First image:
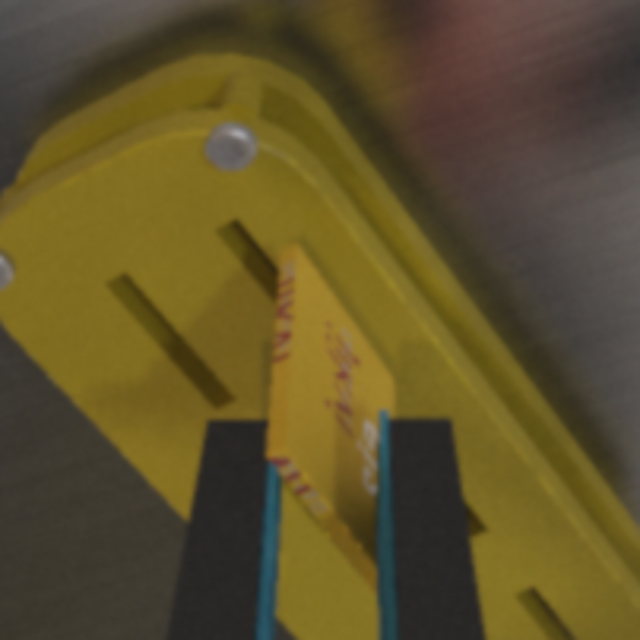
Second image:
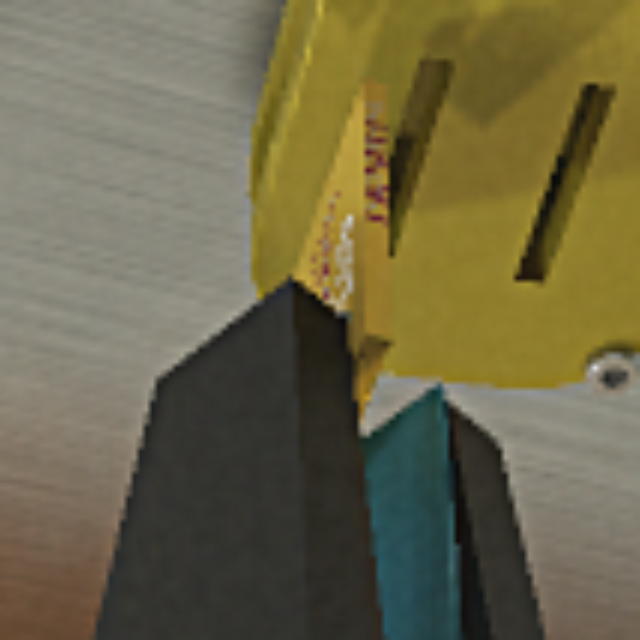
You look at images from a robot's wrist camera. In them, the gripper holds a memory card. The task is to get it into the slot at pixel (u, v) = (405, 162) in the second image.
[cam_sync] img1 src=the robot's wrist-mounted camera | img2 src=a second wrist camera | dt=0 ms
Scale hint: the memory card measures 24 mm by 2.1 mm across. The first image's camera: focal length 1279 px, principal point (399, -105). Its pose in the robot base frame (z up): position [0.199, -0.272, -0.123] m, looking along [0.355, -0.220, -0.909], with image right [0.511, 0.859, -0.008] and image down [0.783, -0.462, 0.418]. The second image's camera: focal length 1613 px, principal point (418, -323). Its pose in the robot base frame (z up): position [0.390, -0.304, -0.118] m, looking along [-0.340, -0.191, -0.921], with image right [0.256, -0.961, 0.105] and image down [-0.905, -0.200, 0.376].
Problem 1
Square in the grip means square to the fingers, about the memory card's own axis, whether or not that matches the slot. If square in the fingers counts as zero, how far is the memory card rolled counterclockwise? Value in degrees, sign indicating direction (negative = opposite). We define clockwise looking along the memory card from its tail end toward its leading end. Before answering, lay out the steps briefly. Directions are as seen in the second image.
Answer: Across its leading end, its midline runs from (327, 178) to (348, 182)
Square in the fingers, that would run from (330, 174) to (345, 186)
So it's rolled about 30° counterclockwise
Answer: 30
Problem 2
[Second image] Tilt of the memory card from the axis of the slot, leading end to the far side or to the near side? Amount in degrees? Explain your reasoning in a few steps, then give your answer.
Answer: If it were straight, the memory card would be seen about 40° from end-on
It's seen about 39° from end-on
Its tail end leans 40 - 39 = 1° to the near side, so its leading end points to the far side
Answer: far side, 1°
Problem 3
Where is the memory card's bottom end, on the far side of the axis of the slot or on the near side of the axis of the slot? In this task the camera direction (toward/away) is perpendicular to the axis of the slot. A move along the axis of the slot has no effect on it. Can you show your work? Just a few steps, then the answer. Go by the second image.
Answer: The second image: leading end at (338, 180), slot at (405, 162)
The first image: leading end at (338, 314), slot at (281, 292)
Let g be the gap along the axis, d the offset away from the second image's camera, and s the offset to the right in the second image
s ≈ -6.8 mm
In the second image it looks 0.6 mm out along the axis: 0.63 g + 0.77 d + 0.02 s = 0.6
In the first image it looks 1.8 mm out along the axis: 0.67 g - 0.39 d + 0.63 s = 1.8
Solving: g = 6.5 mm, d = -4.4 mm
Answer: near side
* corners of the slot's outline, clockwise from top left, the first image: (213, 229), (237, 218), (345, 352), (322, 362)
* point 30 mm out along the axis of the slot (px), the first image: (255, 488)
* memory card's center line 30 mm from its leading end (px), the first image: (337, 516)
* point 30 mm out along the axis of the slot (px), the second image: (440, 395)
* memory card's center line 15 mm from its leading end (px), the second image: (337, 293)
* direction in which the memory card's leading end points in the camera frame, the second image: [-0.04, -0.38, 0.93]
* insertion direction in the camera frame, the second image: [-0.11, -0.38, 0.92]
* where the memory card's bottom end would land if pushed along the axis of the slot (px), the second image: (334, 136)
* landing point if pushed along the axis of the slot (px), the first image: (341, 277)
